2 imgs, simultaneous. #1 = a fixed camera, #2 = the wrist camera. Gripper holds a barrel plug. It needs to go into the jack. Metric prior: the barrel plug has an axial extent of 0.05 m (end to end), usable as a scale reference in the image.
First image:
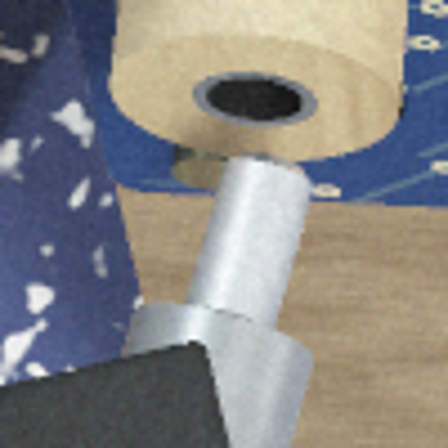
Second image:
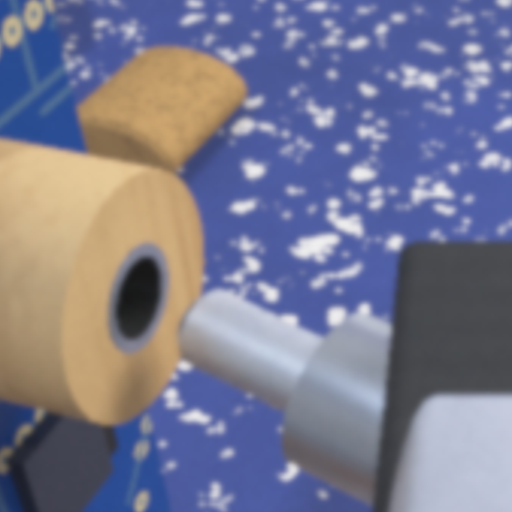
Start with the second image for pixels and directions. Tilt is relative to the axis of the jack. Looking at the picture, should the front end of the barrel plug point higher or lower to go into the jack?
lower

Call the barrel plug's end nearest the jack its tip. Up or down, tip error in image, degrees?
Up 12°

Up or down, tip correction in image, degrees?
Down 12°

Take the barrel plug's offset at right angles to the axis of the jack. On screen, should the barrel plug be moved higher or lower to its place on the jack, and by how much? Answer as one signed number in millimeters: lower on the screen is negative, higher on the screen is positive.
+0.8 mm

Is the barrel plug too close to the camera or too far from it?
Too far

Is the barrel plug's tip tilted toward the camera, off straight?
No.

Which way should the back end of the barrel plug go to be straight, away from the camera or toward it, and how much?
Away from the camera, 3 degrees.
